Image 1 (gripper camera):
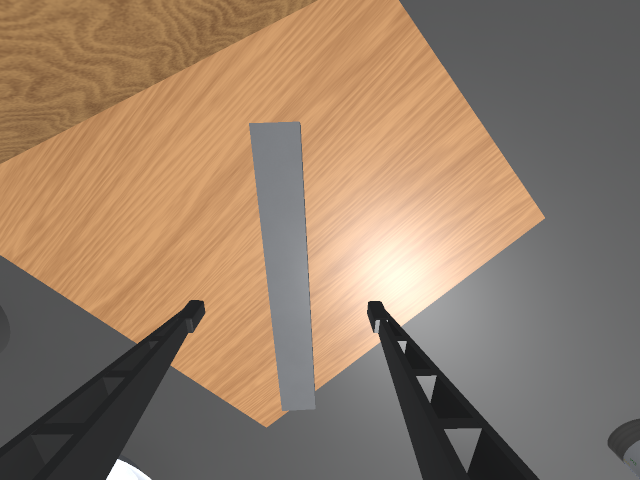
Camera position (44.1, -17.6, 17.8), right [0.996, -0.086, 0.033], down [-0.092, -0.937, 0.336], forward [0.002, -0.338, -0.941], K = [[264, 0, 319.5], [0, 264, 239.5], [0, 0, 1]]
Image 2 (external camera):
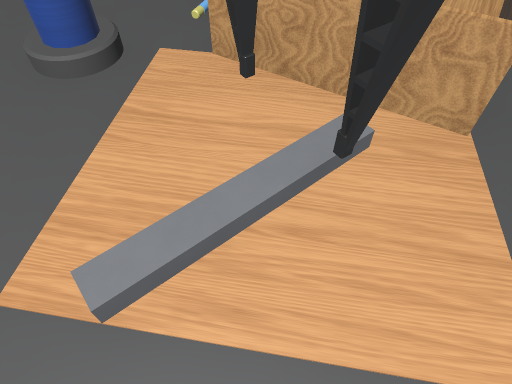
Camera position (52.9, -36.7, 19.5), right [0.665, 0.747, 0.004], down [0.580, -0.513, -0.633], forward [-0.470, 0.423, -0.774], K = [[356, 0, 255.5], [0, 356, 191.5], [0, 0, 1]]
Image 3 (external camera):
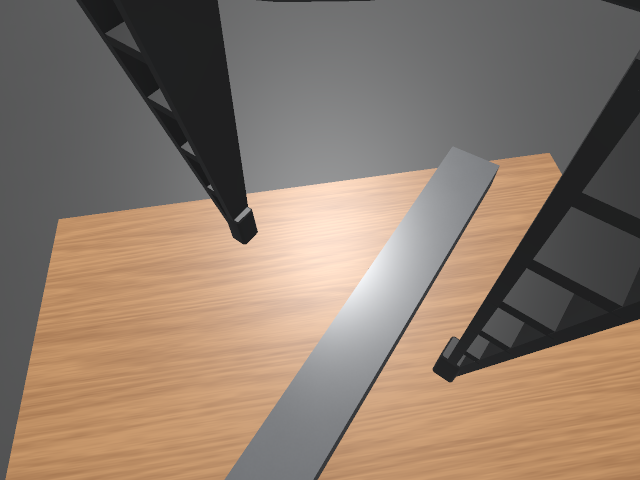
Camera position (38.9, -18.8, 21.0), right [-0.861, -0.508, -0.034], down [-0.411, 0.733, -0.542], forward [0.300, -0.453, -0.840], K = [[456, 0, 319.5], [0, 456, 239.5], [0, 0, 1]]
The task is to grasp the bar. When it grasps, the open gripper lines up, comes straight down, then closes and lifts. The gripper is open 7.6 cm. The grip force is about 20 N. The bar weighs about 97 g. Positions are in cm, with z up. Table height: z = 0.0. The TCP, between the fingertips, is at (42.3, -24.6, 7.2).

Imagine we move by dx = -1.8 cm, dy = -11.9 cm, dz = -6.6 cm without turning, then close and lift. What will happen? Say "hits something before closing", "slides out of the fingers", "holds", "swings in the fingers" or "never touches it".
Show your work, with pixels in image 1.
Open fingertips: (245, 383) and (334, 382)
Their height above the table: 0.6 cm
Way in: clear.
The fingers overlap it by 1.2 cm from their tips.
Width at the pads: 2.8 cm
Once gripped, the pads press on it head-on.
Weight: about 97 g
Center of mass: (289, 289), 9.3 cm horizontally from the middle of where it's gripped
The pads can hold that.
Answer: holds
